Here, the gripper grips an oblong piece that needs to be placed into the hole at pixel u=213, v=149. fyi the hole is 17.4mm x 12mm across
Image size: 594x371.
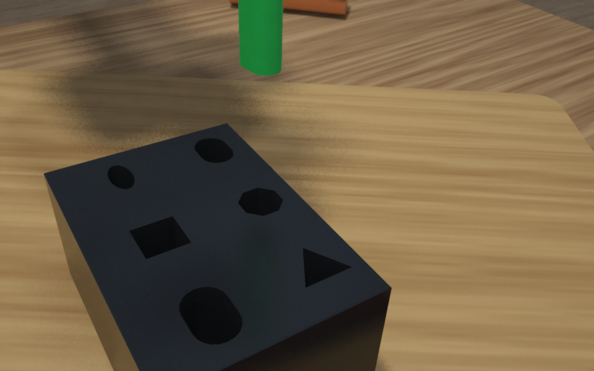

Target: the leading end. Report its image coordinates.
[260, 66]
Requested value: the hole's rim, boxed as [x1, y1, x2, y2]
[194, 137, 233, 162]
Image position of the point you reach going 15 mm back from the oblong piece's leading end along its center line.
[260, 21]
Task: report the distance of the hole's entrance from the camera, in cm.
22.1 cm
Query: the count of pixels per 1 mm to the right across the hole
2.7
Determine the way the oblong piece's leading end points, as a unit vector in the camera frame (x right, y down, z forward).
[-0.03, 0.81, 0.59]
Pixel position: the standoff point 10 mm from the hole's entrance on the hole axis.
[212, 126]
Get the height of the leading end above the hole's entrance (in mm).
37
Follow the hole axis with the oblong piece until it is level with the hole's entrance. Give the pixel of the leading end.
[260, 159]
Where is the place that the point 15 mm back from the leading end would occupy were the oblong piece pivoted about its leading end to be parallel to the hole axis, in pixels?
[260, 21]
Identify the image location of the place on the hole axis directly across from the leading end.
[209, 56]
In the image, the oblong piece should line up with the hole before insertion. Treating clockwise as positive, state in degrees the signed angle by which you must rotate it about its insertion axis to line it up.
+9°
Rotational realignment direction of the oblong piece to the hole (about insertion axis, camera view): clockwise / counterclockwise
clockwise
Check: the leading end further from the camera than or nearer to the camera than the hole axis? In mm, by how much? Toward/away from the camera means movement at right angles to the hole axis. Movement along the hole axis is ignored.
7 mm nearer
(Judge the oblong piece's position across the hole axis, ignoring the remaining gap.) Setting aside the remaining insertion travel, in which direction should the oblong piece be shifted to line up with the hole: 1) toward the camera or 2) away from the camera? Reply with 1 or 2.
2
